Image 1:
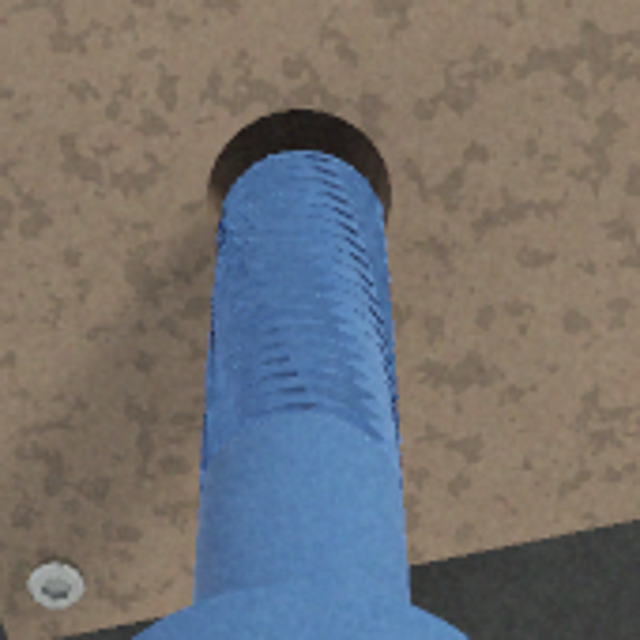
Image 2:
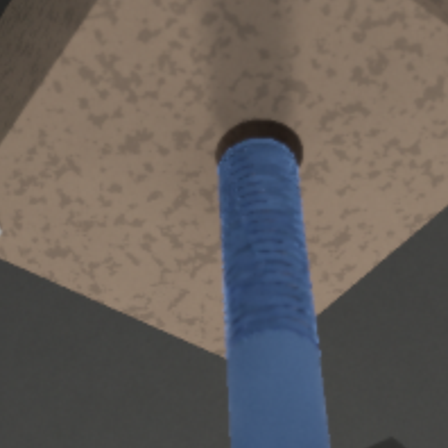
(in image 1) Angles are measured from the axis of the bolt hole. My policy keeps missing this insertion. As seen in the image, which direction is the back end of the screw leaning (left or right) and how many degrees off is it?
Left, 2 degrees
